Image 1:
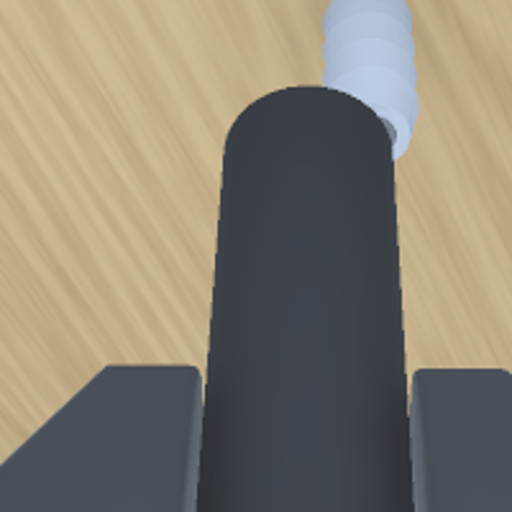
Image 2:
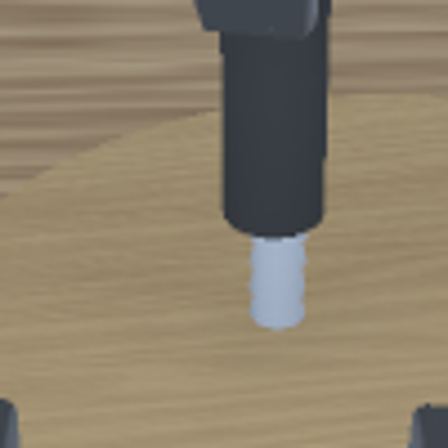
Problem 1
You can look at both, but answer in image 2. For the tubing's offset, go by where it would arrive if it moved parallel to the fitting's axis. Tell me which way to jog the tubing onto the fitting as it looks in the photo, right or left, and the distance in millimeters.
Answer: Right, 0.7 millimeters

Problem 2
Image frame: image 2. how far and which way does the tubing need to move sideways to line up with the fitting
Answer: 0.7 mm right

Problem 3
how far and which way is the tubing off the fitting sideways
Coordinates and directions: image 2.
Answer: 0.7 mm left

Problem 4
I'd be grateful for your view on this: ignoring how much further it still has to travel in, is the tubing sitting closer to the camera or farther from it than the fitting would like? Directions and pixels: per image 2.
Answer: closer
